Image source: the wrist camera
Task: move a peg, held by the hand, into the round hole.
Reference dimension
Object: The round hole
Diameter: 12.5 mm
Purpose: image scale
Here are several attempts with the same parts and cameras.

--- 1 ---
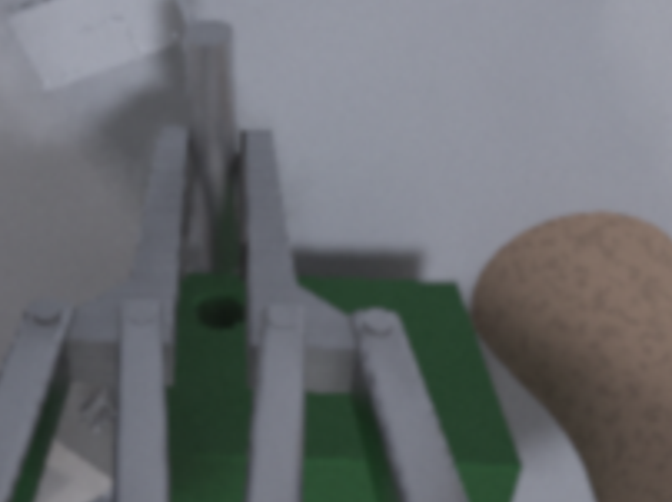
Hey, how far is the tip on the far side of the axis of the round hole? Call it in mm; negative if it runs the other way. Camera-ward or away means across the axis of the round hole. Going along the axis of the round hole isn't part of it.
-2
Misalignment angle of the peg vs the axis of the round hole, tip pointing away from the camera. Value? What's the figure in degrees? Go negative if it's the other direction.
7.7

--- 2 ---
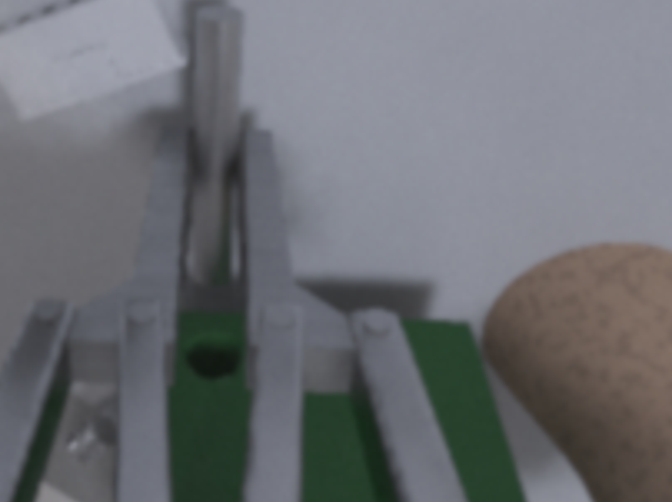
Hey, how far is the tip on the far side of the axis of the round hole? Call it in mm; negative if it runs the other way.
10
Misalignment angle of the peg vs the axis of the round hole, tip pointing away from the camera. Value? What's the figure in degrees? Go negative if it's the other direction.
-7.2

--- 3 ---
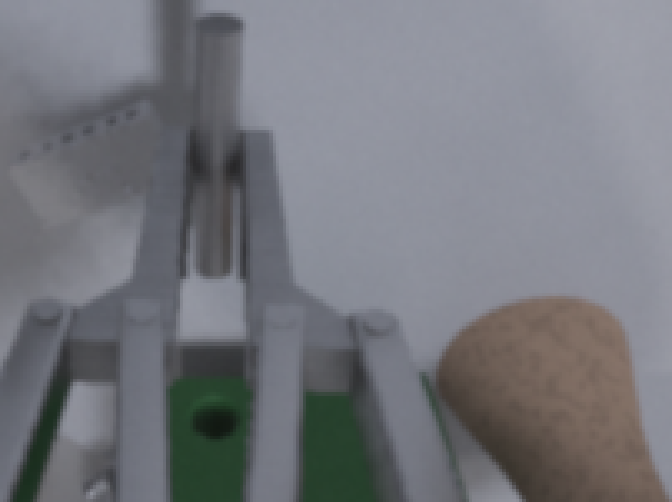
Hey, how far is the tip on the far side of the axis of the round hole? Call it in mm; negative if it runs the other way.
-1
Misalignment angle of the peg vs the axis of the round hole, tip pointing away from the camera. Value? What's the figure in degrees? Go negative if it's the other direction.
0.0

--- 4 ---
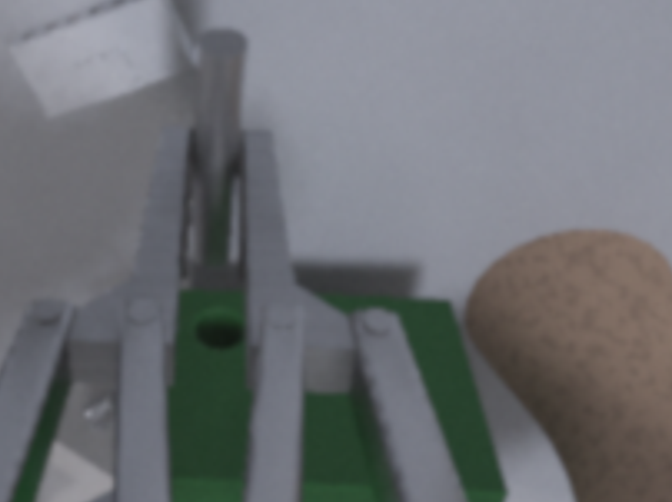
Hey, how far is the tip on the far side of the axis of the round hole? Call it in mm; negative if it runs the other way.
0
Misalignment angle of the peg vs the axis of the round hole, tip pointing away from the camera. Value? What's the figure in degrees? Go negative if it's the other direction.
9.1

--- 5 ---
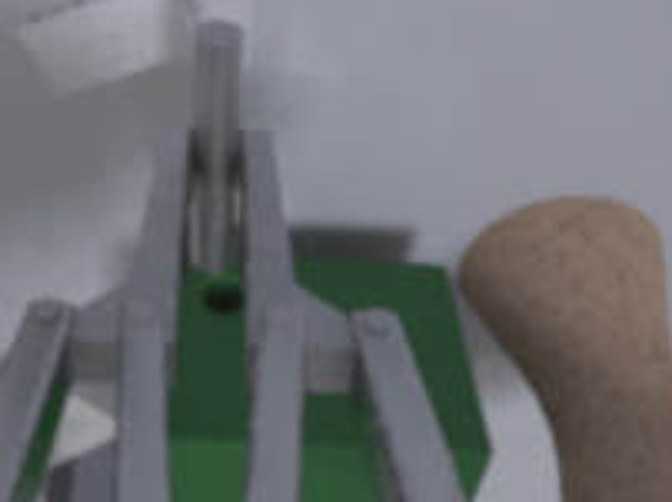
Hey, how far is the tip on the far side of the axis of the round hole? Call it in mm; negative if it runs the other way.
-12
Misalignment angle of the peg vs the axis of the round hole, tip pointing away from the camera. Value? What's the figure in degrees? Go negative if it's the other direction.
-0.9

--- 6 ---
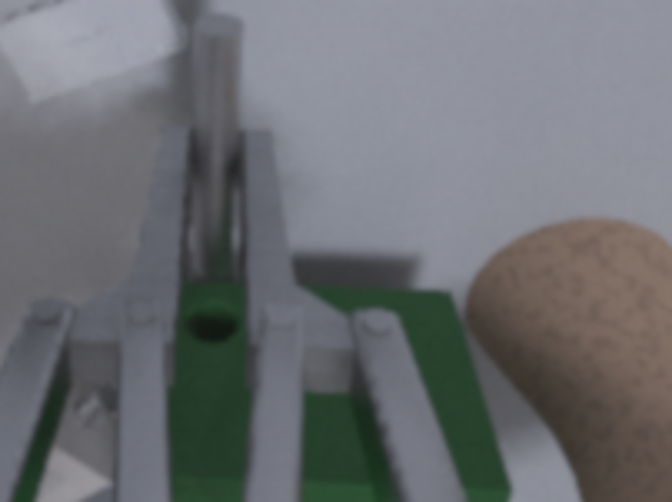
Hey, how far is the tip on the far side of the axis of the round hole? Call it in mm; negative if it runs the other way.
0
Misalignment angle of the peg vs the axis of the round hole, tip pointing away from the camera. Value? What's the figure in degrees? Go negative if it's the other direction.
0.0

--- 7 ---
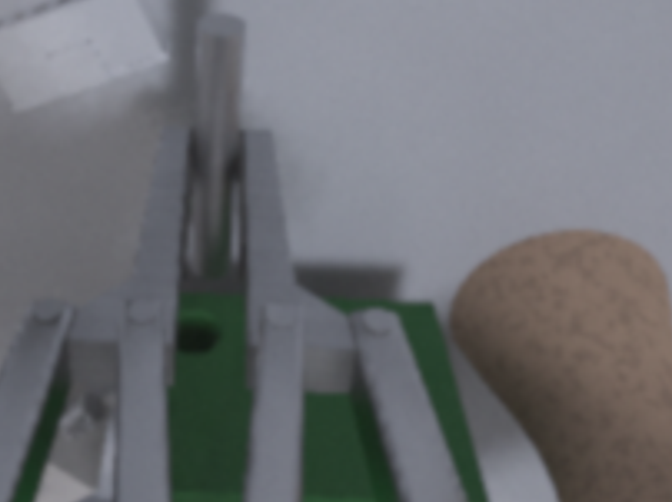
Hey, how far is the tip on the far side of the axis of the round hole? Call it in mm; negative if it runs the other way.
1
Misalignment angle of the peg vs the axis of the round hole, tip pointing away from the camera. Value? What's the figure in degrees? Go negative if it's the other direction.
0.0

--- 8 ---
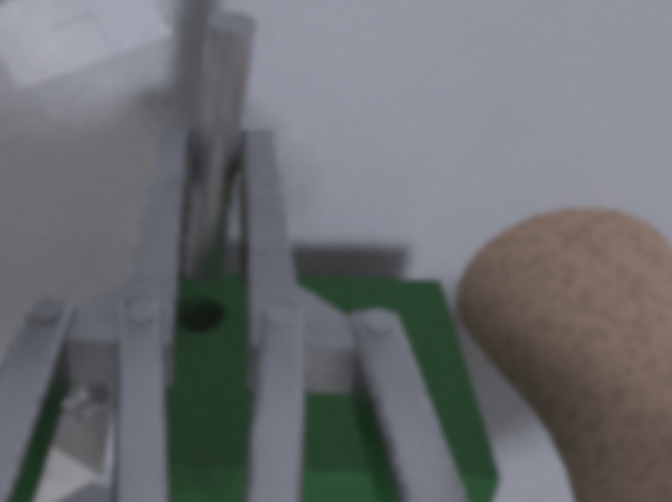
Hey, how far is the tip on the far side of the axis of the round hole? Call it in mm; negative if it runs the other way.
-1
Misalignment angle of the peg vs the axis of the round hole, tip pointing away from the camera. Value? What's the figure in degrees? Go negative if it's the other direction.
-2.1
